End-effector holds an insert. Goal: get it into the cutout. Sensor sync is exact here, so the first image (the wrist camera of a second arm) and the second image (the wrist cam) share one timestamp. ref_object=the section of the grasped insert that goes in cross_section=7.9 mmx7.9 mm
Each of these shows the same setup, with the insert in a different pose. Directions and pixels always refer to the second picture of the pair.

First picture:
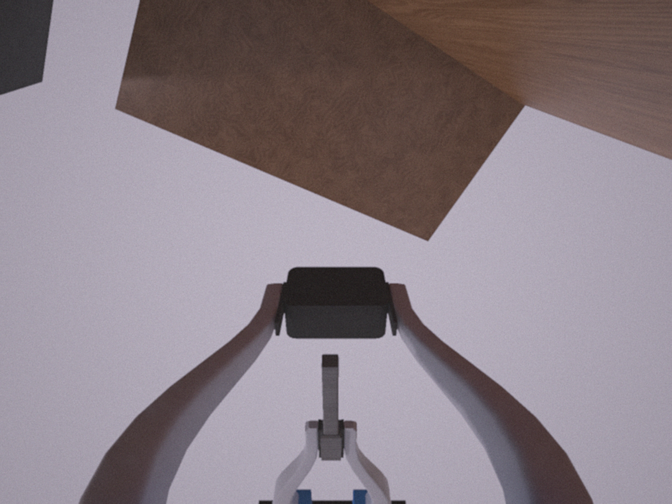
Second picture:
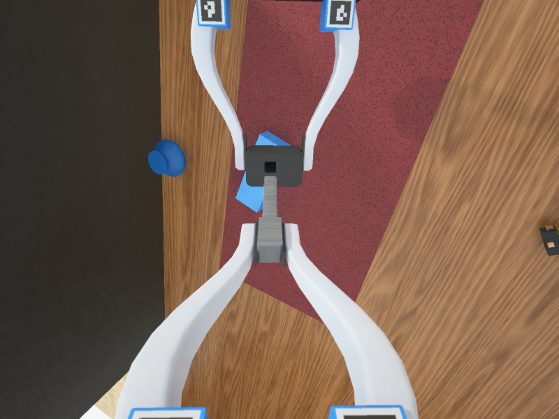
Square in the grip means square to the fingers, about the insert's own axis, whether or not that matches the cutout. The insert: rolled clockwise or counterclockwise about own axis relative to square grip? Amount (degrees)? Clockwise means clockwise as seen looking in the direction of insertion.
0°
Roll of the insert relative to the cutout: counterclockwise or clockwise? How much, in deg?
0°
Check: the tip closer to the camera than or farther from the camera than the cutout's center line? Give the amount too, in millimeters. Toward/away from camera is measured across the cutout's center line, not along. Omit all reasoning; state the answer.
0 mm
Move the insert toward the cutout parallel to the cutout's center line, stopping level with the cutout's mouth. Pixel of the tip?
(270, 167)

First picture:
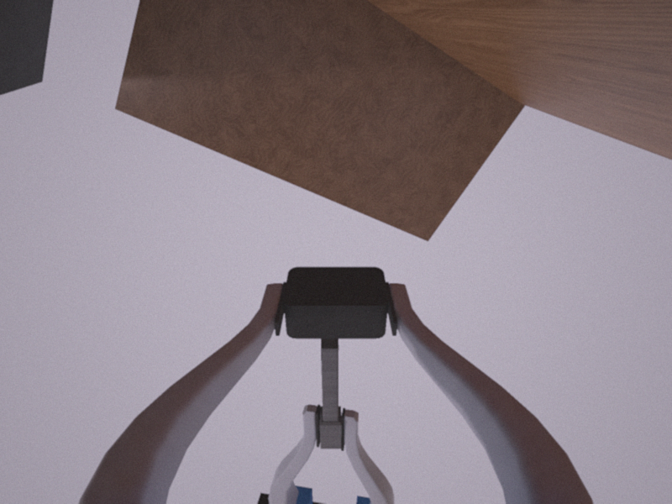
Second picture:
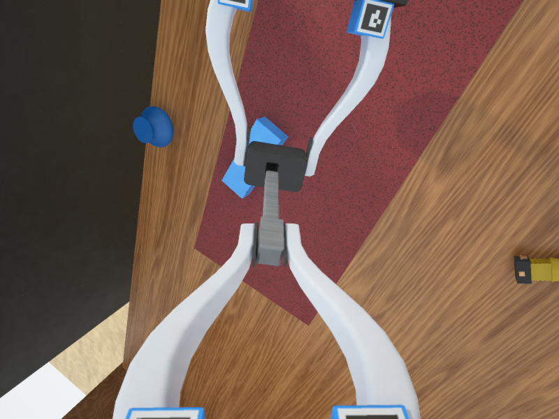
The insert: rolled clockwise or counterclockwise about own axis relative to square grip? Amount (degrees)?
9° clockwise
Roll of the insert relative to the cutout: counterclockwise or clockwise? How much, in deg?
0°
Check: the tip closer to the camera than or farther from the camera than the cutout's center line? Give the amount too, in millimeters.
0 mm
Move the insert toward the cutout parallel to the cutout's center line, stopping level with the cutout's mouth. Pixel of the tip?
(271, 168)

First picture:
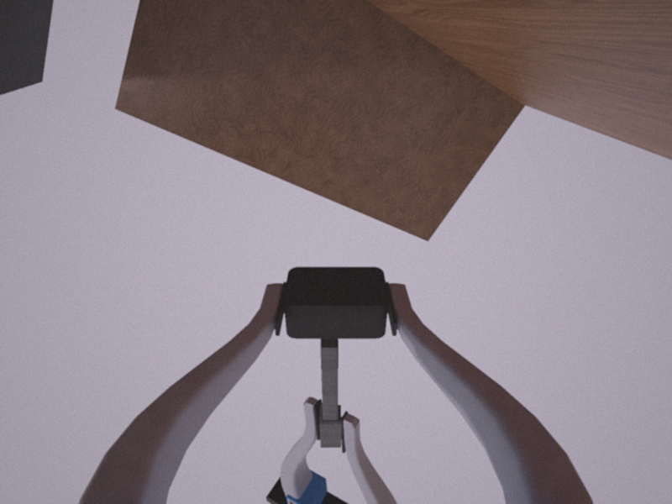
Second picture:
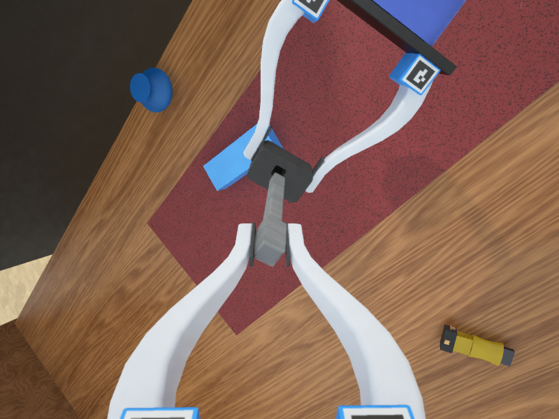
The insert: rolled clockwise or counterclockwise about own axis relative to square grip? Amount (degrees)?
30° clockwise
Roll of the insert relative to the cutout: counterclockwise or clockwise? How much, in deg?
0°
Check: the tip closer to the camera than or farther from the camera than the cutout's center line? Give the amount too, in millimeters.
0 mm
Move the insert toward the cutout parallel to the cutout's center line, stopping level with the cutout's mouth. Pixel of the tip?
(278, 172)

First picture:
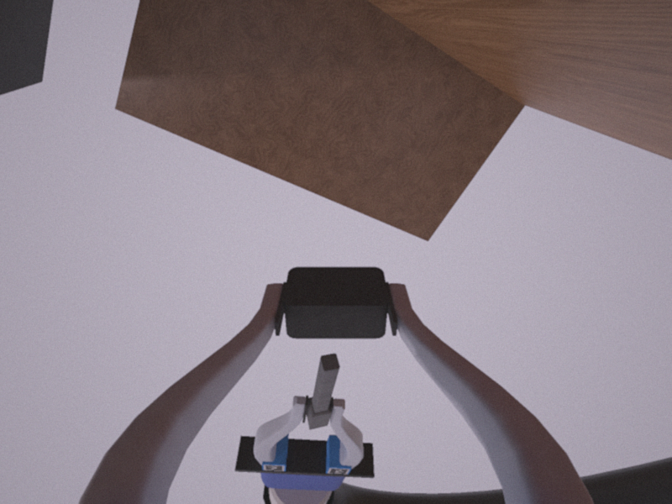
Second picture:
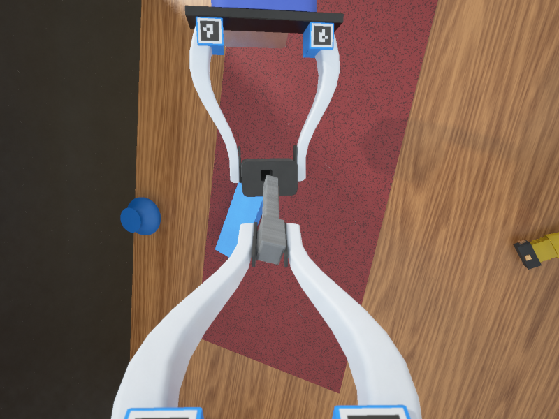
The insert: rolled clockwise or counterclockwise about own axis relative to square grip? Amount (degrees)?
16° clockwise
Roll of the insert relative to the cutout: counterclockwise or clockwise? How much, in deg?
16° clockwise
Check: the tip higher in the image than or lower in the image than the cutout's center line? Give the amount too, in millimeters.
0 mm
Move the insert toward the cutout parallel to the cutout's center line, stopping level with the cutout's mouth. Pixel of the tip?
(266, 175)
